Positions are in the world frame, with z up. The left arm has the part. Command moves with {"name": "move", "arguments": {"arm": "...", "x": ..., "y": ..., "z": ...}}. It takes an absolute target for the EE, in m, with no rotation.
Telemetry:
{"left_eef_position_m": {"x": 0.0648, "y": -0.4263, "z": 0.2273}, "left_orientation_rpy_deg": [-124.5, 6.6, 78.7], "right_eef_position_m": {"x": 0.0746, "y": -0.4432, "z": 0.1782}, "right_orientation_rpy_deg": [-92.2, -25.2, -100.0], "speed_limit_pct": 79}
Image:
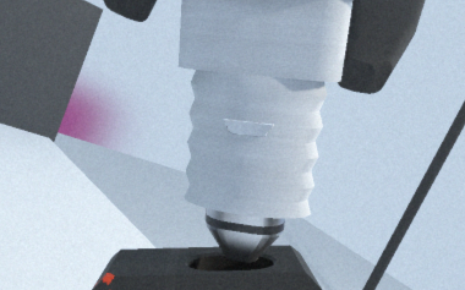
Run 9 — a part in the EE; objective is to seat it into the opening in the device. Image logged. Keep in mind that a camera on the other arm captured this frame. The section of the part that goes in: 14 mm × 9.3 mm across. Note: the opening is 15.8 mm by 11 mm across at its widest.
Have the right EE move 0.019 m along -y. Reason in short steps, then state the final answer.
Now at {"x": 0.0746, "y": -0.4432, "z": 0.1782}
Move by {"x": 0.0000, "y": -0.0190, "z": 0.0000}
x: 0.0746 + 0.0000 = 0.0746
y: -0.4432 - 0.0190 = -0.4622
z: 0.1782 + 0.0000 = 0.1782
Answer: {"name": "move", "arguments": {"arm": "right", "x": 0.0746, "y": -0.4622, "z": 0.1782}}
